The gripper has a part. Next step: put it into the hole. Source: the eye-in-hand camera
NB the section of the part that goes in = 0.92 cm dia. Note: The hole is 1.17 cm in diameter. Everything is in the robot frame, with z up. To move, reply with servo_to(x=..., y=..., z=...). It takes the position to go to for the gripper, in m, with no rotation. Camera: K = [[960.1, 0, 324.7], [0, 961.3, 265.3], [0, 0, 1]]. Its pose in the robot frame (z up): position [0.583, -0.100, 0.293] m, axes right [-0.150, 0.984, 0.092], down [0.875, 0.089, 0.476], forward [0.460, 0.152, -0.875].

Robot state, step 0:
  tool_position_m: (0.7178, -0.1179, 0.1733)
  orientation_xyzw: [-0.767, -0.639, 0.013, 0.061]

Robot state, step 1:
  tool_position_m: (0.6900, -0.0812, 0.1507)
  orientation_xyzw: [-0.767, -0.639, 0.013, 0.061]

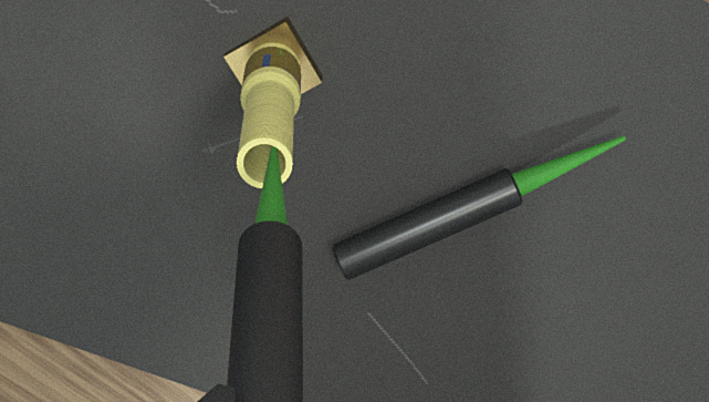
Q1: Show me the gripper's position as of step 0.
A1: (0.7178, -0.1179, 0.1733)
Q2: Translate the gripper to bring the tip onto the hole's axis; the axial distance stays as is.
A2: servo_to(x=0.6965, y=-0.0831, z=0.1502)
